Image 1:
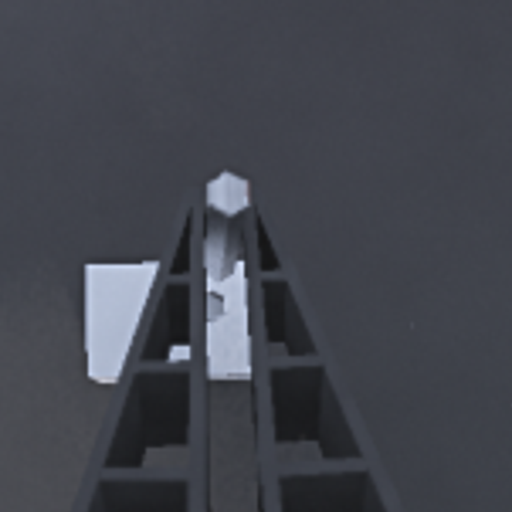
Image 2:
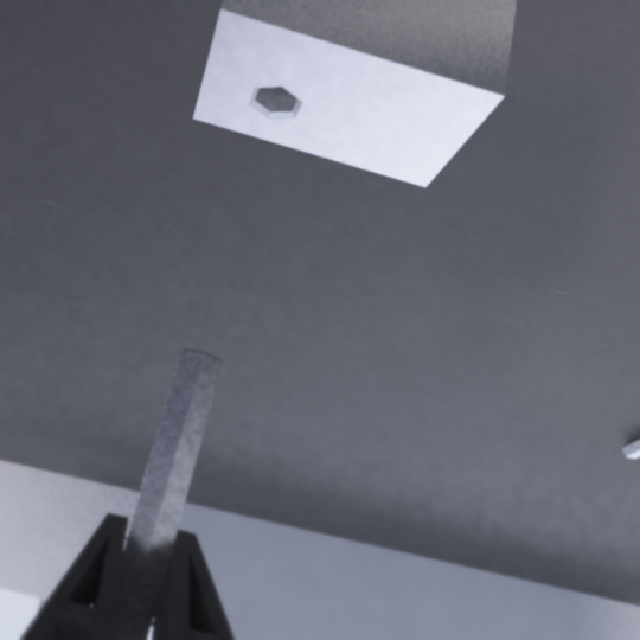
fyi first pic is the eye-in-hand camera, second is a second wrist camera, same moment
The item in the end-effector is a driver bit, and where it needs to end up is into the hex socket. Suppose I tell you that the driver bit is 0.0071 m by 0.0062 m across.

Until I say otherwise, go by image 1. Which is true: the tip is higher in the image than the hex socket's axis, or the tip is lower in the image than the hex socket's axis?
higher
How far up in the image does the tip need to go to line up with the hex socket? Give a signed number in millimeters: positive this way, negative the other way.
-1.8
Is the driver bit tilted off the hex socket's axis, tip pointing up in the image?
no
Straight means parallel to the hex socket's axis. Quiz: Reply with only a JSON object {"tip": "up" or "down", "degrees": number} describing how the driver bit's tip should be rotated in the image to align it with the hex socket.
{"tip": "up", "degrees": 2}
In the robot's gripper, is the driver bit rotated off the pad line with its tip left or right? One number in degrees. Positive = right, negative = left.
-3
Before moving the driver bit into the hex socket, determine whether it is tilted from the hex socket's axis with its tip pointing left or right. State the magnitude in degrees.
1° left
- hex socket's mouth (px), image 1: (211, 304)
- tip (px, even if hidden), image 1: (218, 266)
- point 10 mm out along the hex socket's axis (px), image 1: (211, 299)
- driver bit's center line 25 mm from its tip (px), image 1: (222, 237)
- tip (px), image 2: (201, 356)
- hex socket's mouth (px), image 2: (275, 103)
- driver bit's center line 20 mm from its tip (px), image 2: (164, 489)
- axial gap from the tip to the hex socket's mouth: 44.9 mm
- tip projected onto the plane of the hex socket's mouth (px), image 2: (263, 106)
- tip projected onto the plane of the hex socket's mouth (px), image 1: (217, 297)
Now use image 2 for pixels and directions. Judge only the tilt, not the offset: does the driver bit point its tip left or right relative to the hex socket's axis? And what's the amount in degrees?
2° right
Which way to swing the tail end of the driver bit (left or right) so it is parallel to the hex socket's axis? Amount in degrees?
2° right
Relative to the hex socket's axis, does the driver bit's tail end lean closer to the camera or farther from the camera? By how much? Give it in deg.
2° farther
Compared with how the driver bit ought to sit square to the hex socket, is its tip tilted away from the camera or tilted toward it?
Toward it
